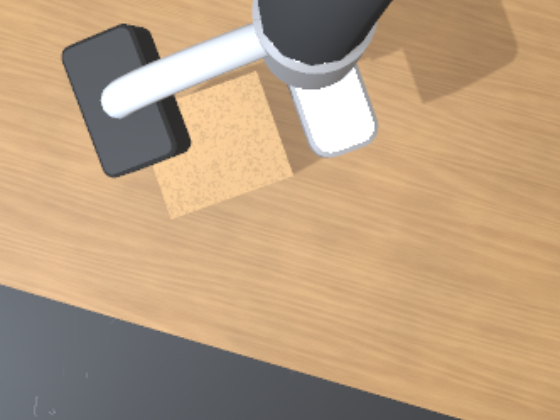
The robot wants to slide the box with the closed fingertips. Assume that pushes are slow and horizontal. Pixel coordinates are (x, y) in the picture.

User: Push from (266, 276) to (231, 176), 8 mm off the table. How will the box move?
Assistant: It slides along with almost no turn.

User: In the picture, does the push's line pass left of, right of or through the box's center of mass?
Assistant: Through it

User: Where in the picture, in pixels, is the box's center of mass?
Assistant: (218, 146)

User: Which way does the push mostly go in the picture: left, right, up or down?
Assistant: up
